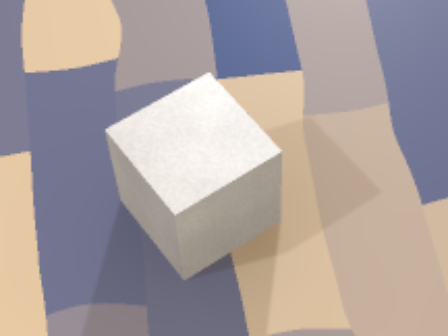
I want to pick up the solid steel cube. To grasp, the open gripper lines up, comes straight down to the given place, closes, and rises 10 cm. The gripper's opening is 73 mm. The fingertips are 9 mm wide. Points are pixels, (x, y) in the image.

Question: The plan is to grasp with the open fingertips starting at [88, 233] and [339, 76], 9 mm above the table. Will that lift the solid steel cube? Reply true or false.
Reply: true
